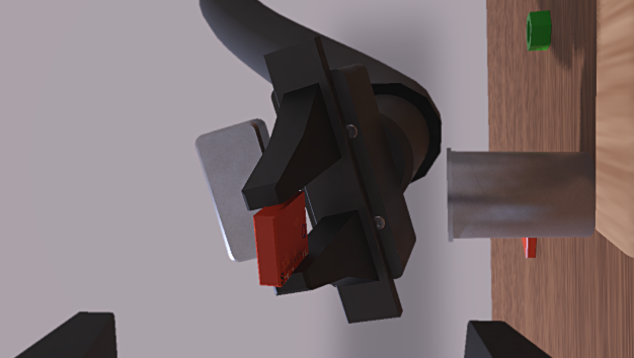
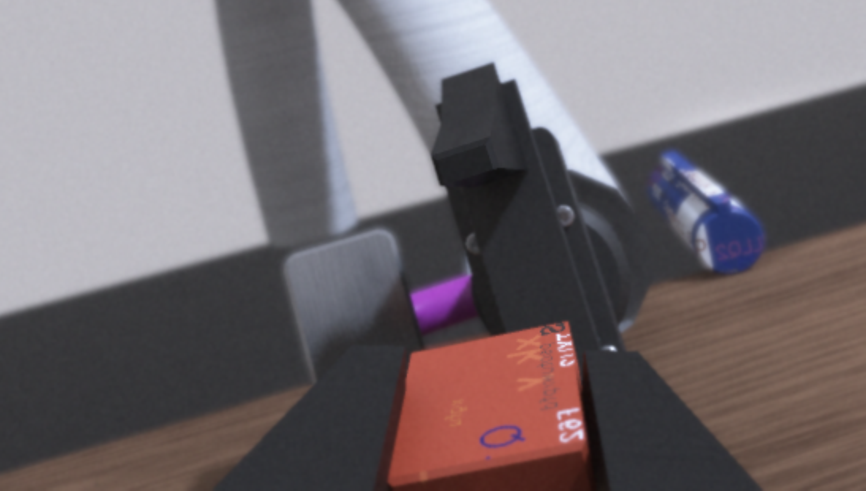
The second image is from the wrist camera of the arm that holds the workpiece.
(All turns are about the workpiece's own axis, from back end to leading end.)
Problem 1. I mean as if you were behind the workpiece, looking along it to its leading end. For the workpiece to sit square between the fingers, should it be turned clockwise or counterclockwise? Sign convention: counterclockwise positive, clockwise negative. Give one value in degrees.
-13.9
